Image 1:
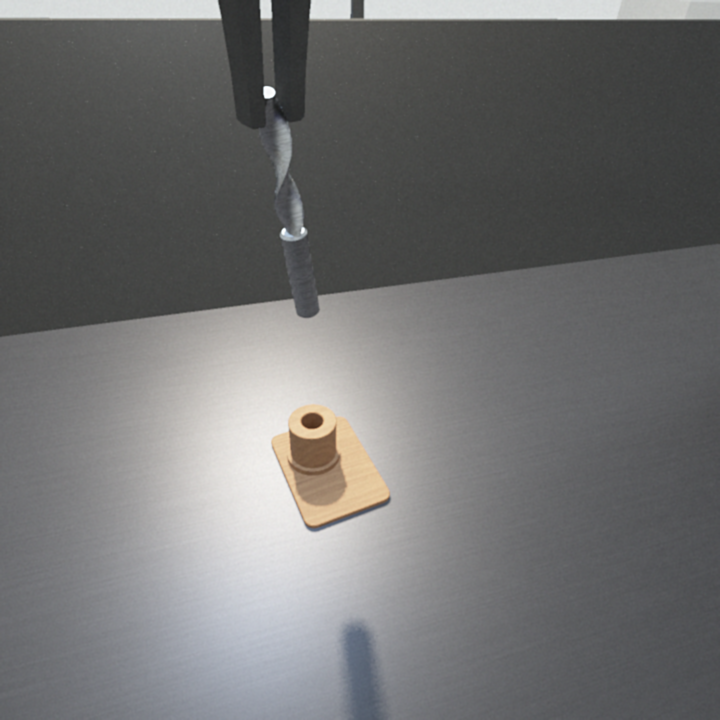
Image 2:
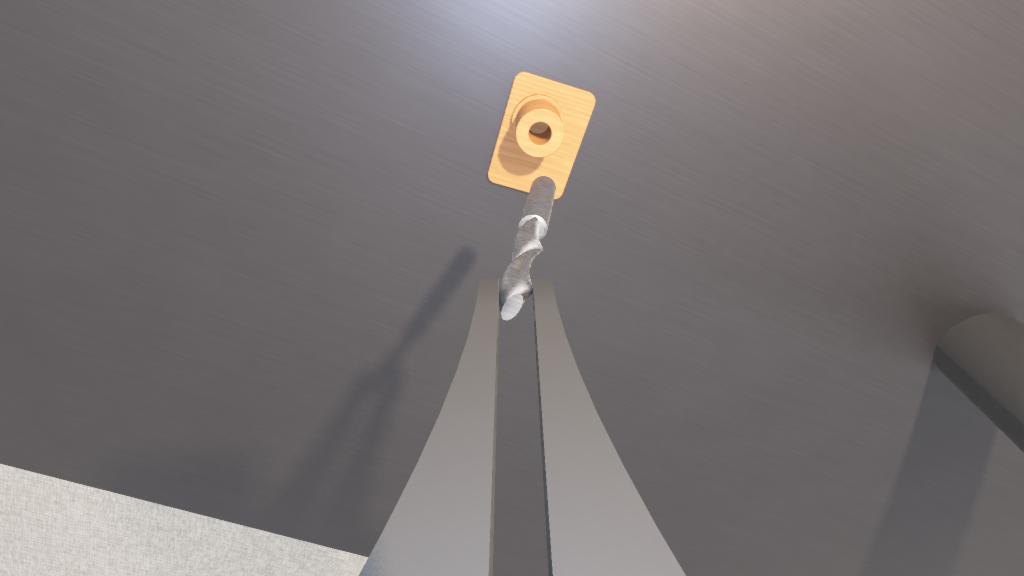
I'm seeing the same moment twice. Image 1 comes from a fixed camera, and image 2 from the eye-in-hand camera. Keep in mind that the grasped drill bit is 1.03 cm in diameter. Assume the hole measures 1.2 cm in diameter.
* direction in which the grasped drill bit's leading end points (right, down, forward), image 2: [0.15, -0.53, 0.83]
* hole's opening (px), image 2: [540, 134]
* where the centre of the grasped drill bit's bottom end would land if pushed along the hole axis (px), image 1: [312, 424]
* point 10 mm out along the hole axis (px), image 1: [311, 406]
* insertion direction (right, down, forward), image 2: [0.00, -0.52, 0.85]
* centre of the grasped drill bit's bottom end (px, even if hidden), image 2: [543, 187]
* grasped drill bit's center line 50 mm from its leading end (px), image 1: [288, 206]
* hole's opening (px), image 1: [312, 420]
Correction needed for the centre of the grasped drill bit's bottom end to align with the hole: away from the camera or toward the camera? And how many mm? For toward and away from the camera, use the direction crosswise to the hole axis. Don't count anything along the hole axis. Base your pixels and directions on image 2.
toward, 2 mm
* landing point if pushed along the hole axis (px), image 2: [537, 138]
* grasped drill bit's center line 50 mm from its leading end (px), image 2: [529, 242]
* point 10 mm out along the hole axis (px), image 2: [540, 139]
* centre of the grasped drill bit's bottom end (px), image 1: [308, 312]
